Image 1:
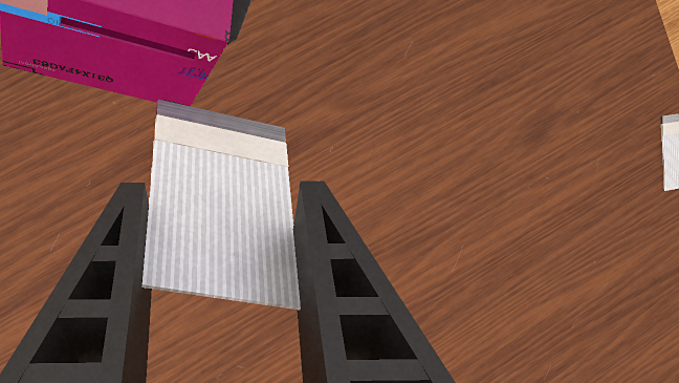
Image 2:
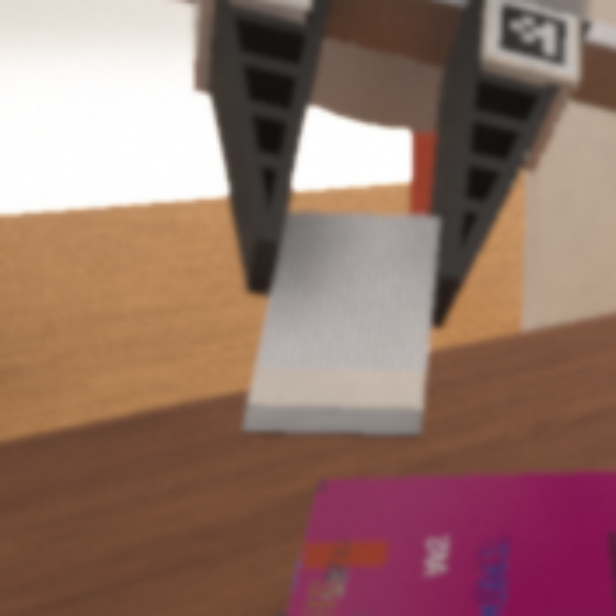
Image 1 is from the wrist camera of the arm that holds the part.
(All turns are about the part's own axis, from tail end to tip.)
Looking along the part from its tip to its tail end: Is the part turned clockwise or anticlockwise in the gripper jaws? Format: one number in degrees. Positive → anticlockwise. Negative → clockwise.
+16
